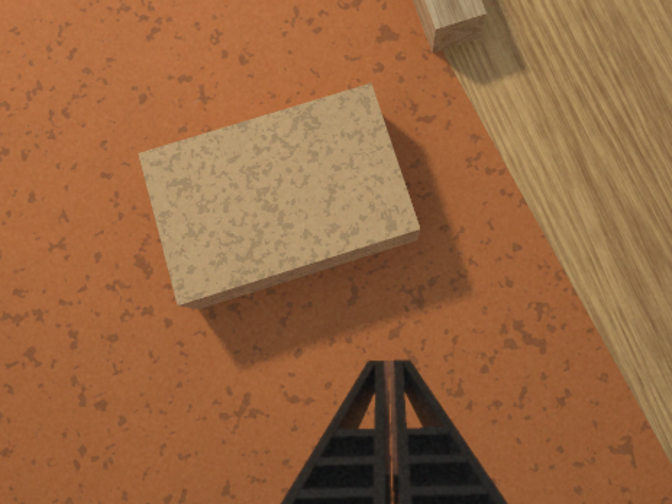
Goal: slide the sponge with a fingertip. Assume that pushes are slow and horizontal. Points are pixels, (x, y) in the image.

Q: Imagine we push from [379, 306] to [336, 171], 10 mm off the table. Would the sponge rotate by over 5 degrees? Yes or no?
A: Yes

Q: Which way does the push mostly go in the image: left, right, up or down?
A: up
